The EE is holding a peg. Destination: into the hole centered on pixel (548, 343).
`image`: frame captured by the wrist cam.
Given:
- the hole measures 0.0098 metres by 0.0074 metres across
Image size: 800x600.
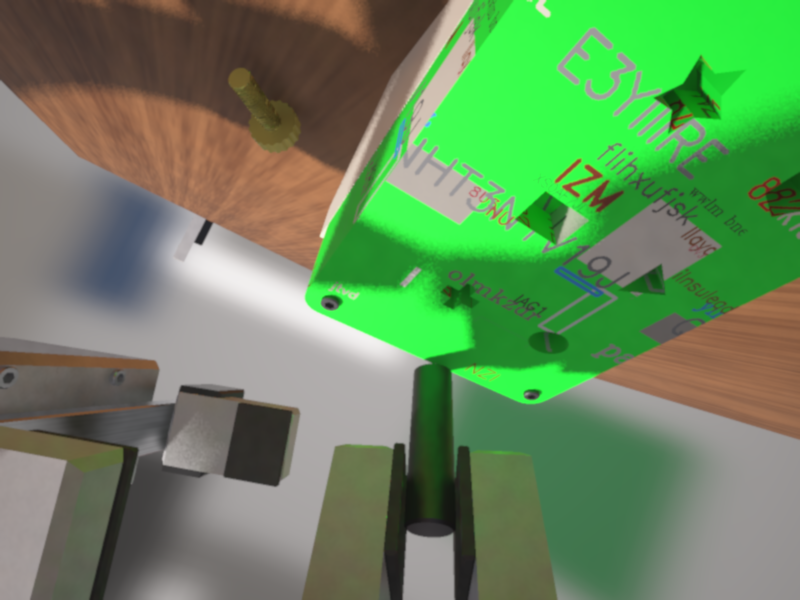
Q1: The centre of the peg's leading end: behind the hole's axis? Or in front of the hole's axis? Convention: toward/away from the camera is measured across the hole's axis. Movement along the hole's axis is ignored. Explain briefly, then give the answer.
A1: Tip at [432, 371], hole at [548, 343]
Gap along the axis ≈ 2.0 mm
Pushed straight in, it lands at [433, 364]
Its miss has a component of 19.4 px away from the viewer
Scale that way ≈ 2.42 px/mm
Offset = 19.4 / 2.42 = 8.0 mm
=> Behind

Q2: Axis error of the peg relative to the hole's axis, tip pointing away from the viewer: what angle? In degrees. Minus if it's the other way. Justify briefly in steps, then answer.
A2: If it were straight, the peg would be seen about 58° from end-on
It's seen about 48° from end-on
Its rear end leans 58 - 48 = 10° toward the viewer, so its tip points away from the viewer
=> 10

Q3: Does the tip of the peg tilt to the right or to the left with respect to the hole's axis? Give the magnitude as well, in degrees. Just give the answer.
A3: Left, 3°

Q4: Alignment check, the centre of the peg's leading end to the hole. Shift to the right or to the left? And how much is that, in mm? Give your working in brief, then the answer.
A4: Tip at [432, 371], hole at [548, 343]
Gap along the axis ≈ 2.0 mm
Pushed straight in, it lands at [433, 364]
Its miss has a component of 115.7 px to the left
Scale that way ≈ 4.33 px/mm
Offset = 115.7 / 4.33 = 26.7 mm
=> Right, 26.7 mm

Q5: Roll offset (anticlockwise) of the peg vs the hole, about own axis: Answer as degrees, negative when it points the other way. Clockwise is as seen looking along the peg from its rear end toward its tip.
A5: 35

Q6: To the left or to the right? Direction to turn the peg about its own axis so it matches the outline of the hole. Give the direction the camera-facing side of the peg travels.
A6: Right

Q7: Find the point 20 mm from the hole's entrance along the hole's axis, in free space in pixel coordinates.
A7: [561, 427]
